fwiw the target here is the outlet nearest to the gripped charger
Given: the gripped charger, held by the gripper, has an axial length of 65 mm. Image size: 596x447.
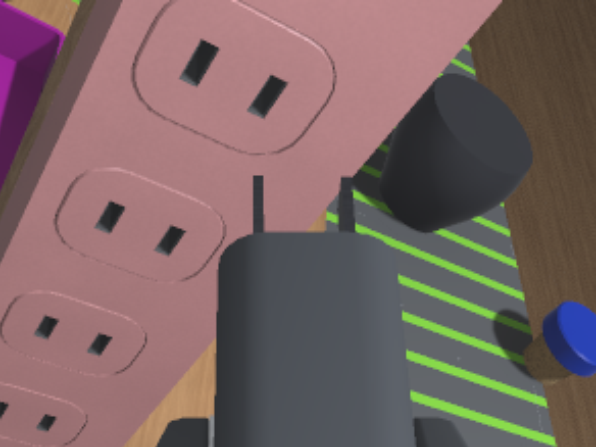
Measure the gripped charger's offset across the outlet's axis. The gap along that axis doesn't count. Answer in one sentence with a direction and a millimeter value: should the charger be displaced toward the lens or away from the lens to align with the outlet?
It should be displaced 1.5 mm away from the lens.

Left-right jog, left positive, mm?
10.2 mm

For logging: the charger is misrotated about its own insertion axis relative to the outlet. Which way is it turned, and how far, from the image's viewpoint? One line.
counterclockwise 29.0 degrees

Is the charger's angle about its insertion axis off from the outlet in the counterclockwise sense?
Yes.
